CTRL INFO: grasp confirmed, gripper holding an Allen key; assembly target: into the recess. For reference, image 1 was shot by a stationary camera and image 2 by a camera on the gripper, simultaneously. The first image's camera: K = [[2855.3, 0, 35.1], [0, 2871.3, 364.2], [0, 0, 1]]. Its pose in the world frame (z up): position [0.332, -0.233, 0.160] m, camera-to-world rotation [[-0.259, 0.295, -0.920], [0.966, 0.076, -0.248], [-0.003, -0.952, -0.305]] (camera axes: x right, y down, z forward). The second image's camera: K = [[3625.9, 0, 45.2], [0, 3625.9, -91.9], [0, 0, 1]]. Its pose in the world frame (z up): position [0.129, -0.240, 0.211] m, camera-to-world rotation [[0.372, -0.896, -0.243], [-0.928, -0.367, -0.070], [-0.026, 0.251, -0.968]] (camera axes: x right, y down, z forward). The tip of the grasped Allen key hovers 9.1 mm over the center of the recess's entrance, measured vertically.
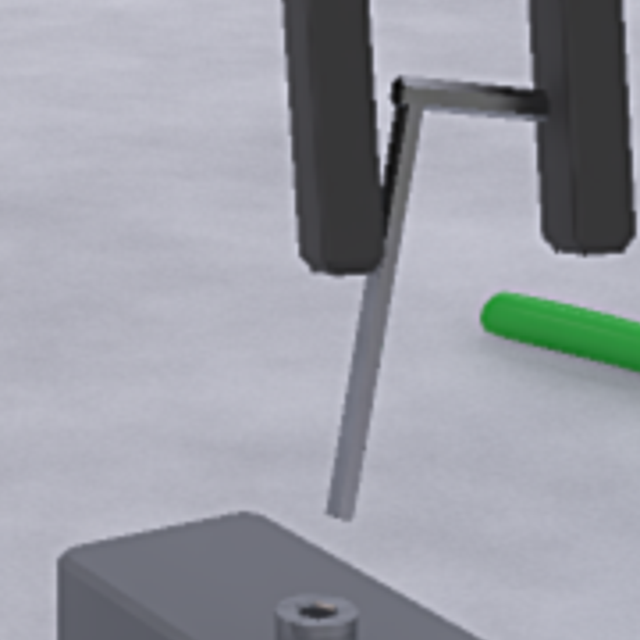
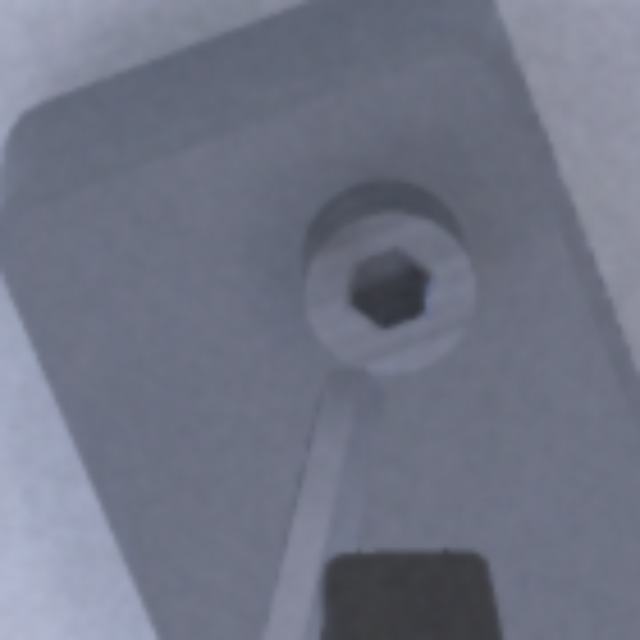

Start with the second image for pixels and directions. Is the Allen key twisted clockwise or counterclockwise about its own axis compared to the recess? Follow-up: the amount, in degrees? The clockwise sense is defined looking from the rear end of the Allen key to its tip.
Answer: clockwise, 10°
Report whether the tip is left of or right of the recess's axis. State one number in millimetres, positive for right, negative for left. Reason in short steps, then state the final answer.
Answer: Tip at (352, 394), recess at (390, 293)
Gap along the axis ≈ 9.1 mm
Pushed straight in, it lands at (341, 319)
Its miss has a component of 52.4 px left
Scale that way ≈ 21.63 px/mm
Offset = 52.4 / 21.63 = 2.4 mm
=> -2.4
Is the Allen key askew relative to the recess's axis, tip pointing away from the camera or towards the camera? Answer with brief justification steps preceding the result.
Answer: Tip at (352, 394)
20 mm back along its center line: (302, 617)
If it were straight, that would be at (381, 591)
The difference has a component of 16.3 px away from the camera
At about 23.78 px/mm, that's 16.3 / 23.78 = 0.7 mm
Its rear end leans asin(0.7 / 20) = 2° that way, so its tip points towards the camera
=> towards
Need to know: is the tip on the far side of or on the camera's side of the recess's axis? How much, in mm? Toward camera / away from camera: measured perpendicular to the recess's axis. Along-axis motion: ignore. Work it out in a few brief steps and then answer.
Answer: The second image: tip at (352, 394), recess at (390, 293)
The first image: tip at (339, 515), recess at (317, 610)
Let g be the gap along the axis, d the offset away from the second image's camera, and s the offset to the right in the second image
s ≈ -2.4 mm
In the second image it looks 4.0 mm out along the axis: 0.36 g + 0.93 d + 0.02 s = 4.0
In the first image it looks 9.1 mm out along the axis: 0.92 g + 0.35 d - 0.15 s = 9.1
Solving: g = 9.2 mm, d = 0.8 mm
=> far side, 0.8 mm
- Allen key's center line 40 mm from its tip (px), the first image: (410, 103)
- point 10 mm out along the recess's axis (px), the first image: (320, 512)
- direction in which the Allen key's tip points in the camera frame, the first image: [-0.14, 0.96, 0.23]
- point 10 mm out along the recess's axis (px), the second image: (405, 375)
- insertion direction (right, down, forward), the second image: [0.03, -0.25, 0.97]
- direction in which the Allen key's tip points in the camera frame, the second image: [0.18, -0.31, 0.94]
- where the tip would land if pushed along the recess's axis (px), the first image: (336, 604)
